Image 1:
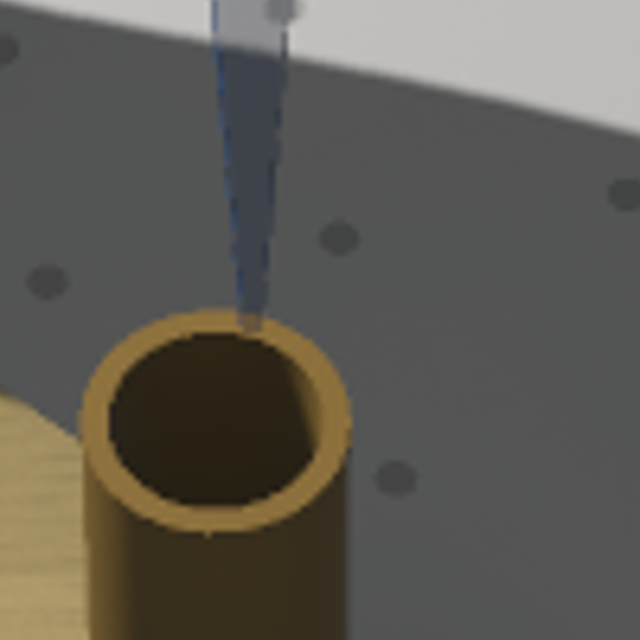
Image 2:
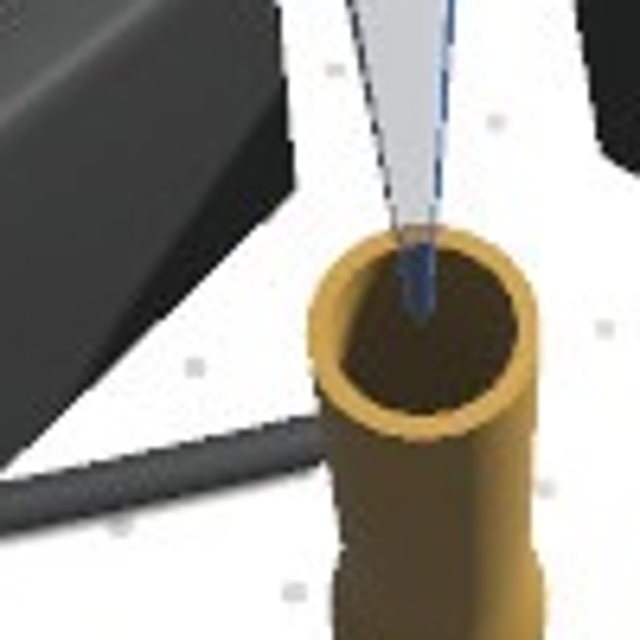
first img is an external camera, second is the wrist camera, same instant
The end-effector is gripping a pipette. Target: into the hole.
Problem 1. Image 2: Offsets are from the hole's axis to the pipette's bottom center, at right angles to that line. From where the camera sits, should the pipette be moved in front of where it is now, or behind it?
behind
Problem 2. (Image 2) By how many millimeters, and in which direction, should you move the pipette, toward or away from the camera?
2.6 mm away from the camera
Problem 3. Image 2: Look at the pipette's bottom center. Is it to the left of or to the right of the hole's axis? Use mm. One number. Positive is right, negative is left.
-0.2
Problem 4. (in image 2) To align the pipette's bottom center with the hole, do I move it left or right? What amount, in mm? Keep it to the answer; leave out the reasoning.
0.2 mm right
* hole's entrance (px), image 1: (215, 420)
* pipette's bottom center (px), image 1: (251, 323)
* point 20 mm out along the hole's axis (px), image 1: (213, 226)
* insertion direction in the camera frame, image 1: [-0.01, 0.57, 0.82]
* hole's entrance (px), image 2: (423, 328)
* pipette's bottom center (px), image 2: (420, 316)
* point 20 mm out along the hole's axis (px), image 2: (416, 206)
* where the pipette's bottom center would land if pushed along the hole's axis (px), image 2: (422, 362)
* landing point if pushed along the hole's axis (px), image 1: (251, 402)
